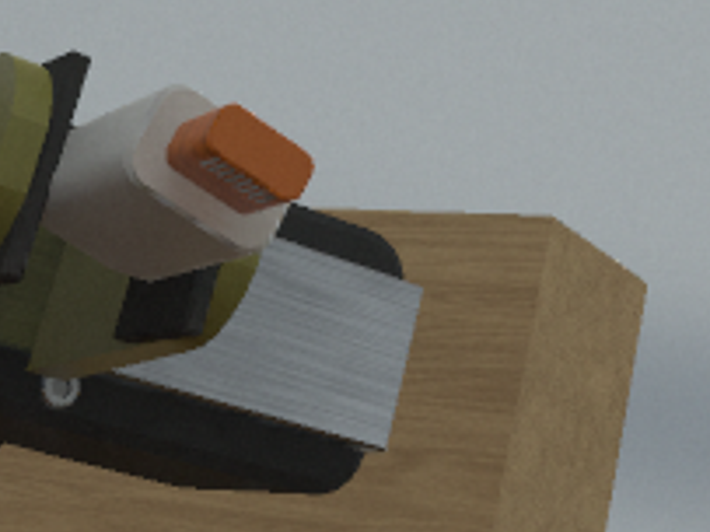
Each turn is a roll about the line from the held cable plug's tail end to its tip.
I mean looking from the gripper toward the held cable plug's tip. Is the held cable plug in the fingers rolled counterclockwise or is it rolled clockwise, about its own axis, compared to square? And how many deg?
14° counterclockwise
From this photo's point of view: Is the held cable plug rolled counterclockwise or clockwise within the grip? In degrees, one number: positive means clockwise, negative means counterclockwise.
14
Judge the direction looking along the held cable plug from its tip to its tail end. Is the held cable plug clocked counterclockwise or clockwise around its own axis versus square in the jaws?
clockwise
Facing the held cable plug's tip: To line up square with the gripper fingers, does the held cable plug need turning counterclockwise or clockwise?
counterclockwise
